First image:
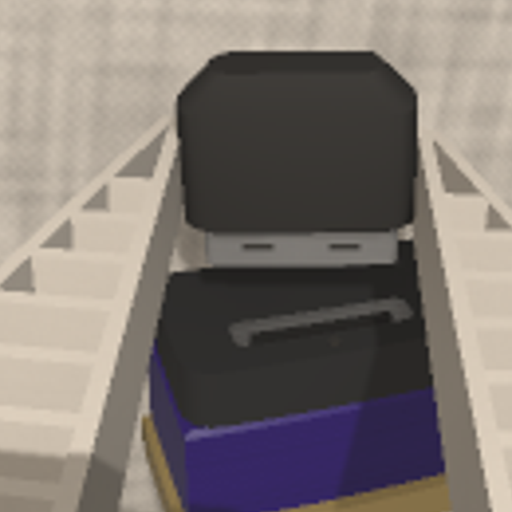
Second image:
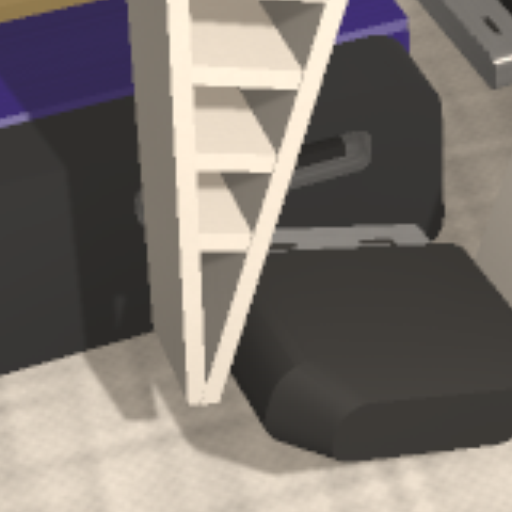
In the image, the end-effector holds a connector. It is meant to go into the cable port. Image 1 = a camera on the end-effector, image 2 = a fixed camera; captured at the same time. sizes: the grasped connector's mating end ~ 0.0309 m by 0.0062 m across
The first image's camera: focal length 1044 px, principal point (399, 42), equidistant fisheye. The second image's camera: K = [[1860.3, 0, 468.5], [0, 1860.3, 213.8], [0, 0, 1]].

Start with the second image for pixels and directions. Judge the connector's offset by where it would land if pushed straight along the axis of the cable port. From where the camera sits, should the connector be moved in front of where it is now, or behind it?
in front
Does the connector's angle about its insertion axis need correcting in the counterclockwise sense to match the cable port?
Yes.
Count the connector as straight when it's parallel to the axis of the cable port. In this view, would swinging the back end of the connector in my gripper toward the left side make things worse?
No
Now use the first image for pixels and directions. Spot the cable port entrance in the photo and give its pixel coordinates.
(322, 321)
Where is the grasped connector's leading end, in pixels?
(301, 255)
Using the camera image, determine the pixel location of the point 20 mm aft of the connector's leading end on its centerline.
(298, 147)
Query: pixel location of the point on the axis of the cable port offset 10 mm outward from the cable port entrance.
(325, 271)
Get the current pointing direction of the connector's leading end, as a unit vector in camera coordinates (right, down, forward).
[-0.02, 0.93, 0.38]
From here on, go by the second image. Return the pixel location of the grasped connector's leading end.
(309, 247)
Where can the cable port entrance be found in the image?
(256, 178)
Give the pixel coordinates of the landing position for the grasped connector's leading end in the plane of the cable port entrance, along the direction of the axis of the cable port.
(279, 194)
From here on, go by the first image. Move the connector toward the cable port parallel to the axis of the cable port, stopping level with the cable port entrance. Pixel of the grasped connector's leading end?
(299, 311)
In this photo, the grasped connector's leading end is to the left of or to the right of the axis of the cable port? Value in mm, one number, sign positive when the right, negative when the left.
-4.0
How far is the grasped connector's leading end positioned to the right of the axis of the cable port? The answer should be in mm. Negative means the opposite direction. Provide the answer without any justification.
-4.0
